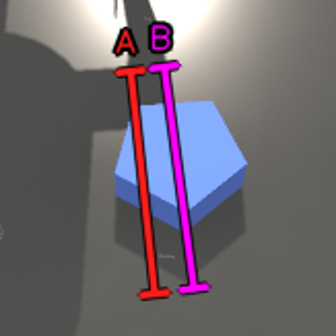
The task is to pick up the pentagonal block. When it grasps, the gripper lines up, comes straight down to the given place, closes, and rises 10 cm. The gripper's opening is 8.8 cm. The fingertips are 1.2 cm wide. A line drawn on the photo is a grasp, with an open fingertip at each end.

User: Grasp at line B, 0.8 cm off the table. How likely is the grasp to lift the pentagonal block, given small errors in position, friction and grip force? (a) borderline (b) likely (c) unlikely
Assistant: b
